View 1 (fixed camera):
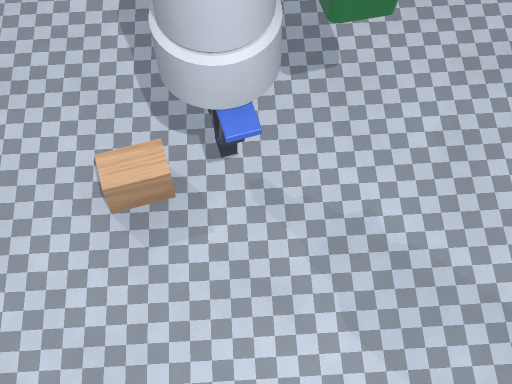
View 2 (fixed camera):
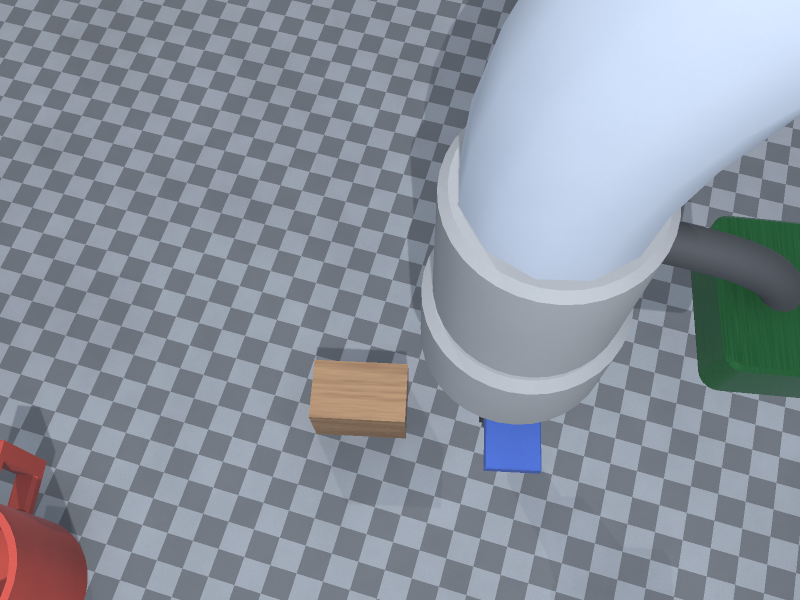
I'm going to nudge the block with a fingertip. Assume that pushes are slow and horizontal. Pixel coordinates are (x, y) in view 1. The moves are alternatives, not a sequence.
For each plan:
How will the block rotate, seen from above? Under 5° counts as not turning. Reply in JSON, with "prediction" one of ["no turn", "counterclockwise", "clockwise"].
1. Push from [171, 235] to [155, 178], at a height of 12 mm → {"prediction": "counterclockwise"}
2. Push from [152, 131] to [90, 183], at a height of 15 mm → {"prediction": "counterclockwise"}
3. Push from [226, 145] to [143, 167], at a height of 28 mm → {"prediction": "no turn"}
